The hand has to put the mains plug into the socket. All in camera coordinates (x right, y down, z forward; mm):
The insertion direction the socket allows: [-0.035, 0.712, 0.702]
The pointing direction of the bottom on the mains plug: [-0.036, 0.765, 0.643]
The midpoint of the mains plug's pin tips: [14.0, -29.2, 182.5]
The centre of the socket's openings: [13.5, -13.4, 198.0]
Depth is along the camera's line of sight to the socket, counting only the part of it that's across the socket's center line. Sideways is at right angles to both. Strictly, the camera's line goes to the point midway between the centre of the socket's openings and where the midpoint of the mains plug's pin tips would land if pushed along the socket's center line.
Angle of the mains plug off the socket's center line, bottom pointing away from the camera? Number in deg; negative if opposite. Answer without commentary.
-5

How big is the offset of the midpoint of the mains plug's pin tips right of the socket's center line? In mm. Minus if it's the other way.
-0.2

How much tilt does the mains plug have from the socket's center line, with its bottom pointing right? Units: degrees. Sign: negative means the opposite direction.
0

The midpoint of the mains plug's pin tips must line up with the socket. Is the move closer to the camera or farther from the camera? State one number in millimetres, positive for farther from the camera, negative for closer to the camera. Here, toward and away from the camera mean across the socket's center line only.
0.0
